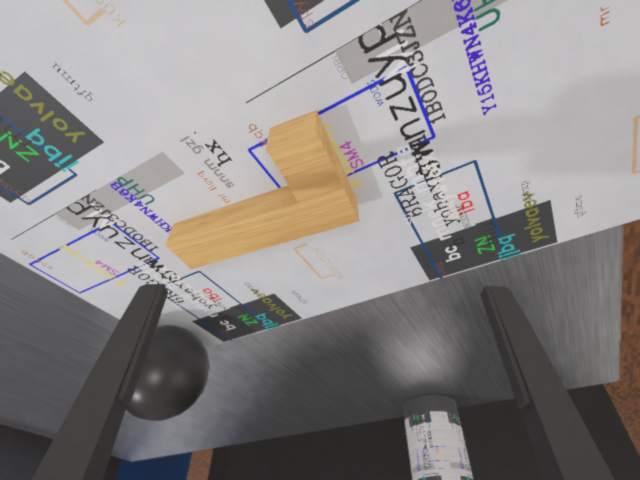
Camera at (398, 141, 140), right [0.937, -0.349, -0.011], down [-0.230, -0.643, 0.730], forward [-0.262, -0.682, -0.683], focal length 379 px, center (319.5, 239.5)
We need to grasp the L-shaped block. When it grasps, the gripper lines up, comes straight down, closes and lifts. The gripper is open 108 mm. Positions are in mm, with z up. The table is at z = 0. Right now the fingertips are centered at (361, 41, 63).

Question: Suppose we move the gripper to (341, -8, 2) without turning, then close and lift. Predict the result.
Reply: The fingers miss it, and close on air.

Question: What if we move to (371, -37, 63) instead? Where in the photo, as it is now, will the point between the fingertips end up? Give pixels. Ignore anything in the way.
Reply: (397, 374)

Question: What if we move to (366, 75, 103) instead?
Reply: (290, 349)
